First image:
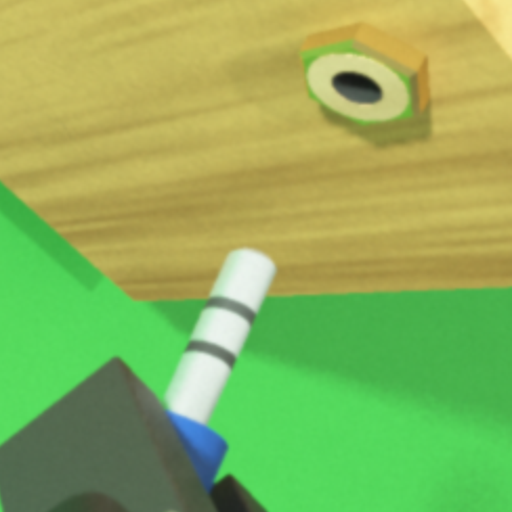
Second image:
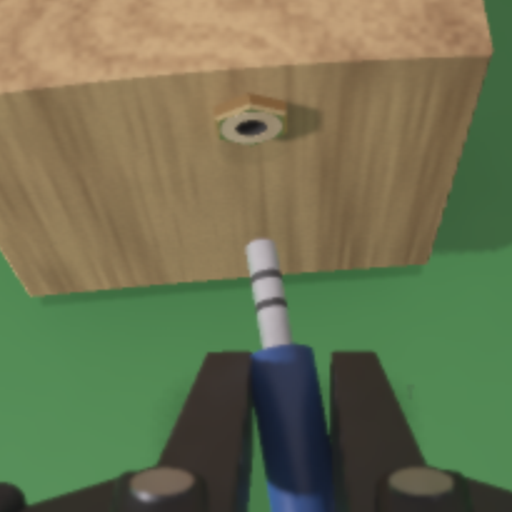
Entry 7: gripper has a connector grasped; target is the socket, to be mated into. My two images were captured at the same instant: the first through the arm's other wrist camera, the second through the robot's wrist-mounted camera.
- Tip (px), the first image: (254, 256)
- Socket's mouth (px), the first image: (357, 87)
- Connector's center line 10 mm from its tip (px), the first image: (199, 379)
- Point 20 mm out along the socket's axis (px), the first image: (229, 317)
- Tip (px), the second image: (260, 242)
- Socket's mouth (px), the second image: (251, 127)
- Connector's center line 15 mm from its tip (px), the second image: (281, 365)
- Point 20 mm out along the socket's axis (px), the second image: (263, 282)
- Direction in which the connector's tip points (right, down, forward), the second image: [-0.17, -0.95, 0.25]
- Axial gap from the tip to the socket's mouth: 15 mm
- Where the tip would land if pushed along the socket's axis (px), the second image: (251, 131)
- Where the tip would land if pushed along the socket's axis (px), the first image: (347, 89)

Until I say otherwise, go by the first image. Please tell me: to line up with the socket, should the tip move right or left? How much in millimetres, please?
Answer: 1 mm right

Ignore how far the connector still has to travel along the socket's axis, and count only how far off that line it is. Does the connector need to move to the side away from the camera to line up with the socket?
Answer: No

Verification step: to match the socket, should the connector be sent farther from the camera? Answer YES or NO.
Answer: NO

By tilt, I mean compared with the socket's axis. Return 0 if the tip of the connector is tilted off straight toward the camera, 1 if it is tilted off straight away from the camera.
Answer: 0

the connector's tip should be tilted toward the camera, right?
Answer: no

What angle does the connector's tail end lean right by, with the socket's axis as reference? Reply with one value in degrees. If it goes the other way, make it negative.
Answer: +4.6
